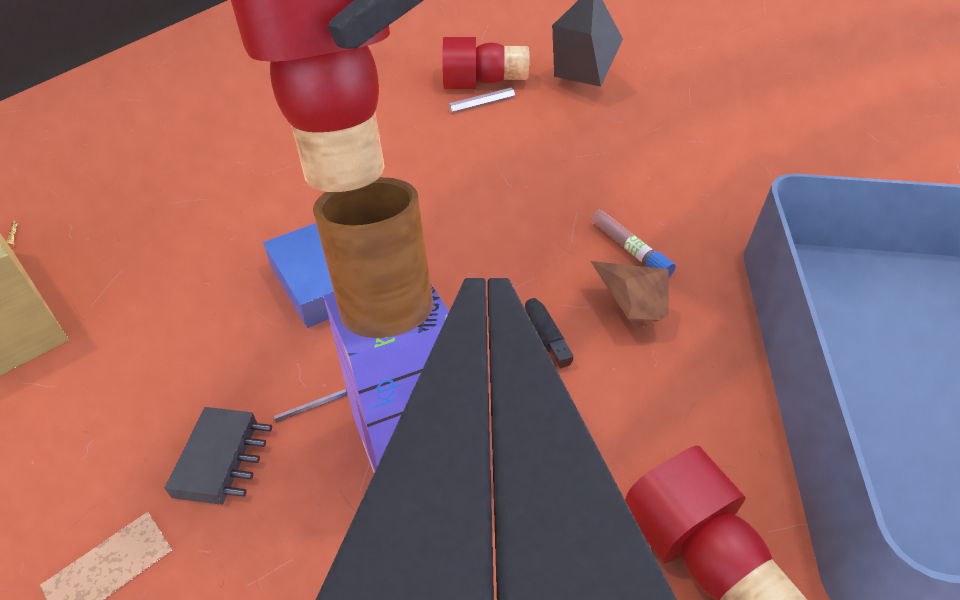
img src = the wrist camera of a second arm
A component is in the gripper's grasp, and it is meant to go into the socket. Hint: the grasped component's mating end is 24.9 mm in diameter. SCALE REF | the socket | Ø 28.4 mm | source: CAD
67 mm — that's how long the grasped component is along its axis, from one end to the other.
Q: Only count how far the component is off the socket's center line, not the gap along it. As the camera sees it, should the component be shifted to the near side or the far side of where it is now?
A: the near side
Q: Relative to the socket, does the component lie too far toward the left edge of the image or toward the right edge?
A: It lies too far toward the left edge.
